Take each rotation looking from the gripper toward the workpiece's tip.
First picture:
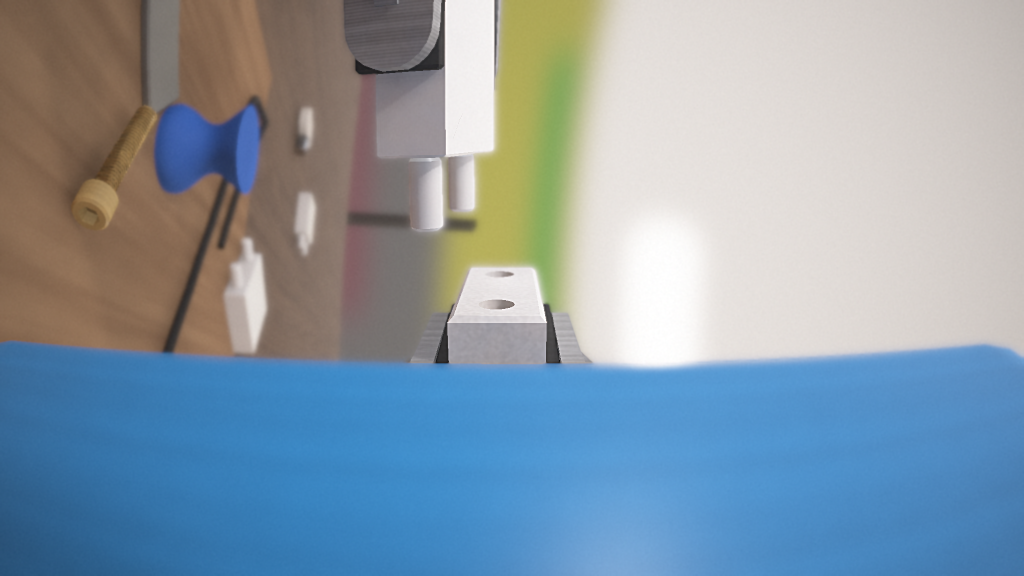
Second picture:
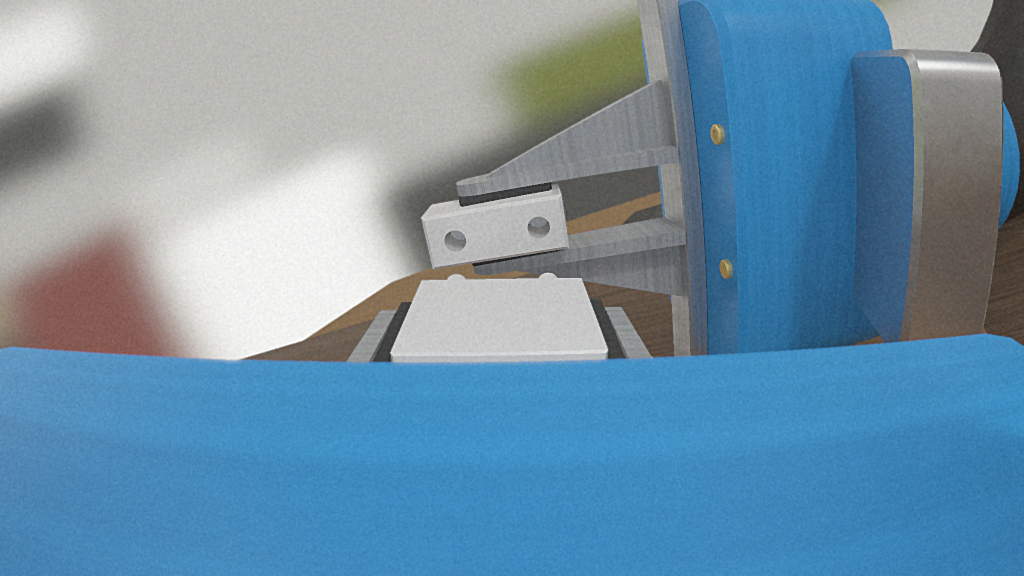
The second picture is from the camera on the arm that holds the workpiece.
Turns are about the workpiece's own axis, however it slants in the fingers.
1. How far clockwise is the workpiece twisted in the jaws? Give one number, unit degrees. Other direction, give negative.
0
